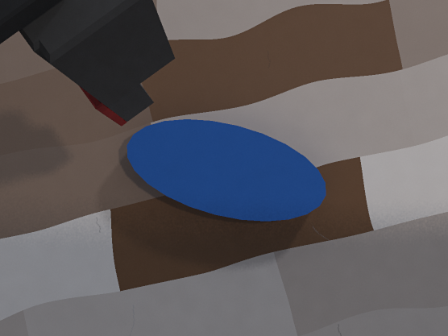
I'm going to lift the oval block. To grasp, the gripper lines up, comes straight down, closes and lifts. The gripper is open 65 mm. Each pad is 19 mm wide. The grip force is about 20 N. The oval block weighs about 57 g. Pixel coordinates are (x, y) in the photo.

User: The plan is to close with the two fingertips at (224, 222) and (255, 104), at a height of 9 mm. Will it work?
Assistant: Yes
